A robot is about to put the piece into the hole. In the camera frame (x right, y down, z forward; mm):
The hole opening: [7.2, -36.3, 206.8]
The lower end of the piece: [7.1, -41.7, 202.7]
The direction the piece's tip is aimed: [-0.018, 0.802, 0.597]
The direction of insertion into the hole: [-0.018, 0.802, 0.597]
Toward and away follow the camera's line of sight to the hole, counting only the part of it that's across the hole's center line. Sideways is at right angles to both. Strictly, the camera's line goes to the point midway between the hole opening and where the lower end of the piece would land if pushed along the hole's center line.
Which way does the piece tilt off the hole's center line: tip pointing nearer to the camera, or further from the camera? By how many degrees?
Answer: 0.0°

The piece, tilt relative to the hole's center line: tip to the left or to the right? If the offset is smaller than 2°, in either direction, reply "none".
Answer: none

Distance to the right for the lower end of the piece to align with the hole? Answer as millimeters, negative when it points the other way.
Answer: 0.2
